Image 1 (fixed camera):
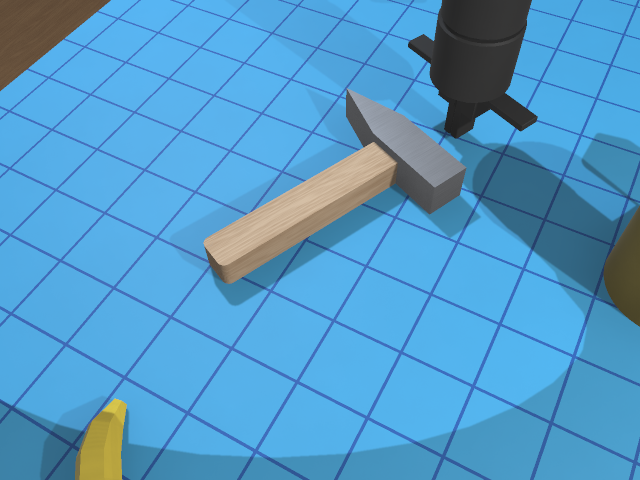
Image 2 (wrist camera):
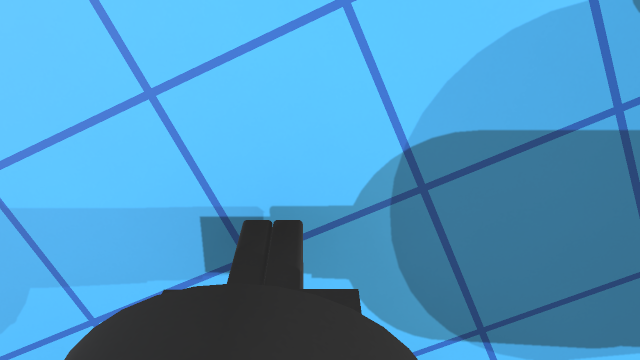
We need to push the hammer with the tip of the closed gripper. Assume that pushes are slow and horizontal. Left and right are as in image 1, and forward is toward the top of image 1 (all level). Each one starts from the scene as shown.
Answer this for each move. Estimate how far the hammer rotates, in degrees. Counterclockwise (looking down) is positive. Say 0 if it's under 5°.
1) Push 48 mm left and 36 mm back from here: 0
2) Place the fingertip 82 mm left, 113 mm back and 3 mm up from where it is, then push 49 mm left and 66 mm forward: -38
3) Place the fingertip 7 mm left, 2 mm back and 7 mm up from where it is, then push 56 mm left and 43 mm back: 0
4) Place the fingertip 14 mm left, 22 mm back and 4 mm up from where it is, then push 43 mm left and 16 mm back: 0
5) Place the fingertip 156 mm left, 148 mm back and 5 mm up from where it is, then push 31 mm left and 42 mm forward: -16
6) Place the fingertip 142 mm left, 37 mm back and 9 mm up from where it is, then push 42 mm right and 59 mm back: 30
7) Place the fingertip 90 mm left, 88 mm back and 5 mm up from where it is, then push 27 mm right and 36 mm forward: -13
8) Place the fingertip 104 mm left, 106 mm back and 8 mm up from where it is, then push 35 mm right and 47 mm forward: -11
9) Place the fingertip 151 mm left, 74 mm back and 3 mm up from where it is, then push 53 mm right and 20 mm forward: 11
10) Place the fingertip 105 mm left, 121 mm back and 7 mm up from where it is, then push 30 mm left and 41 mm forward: -19
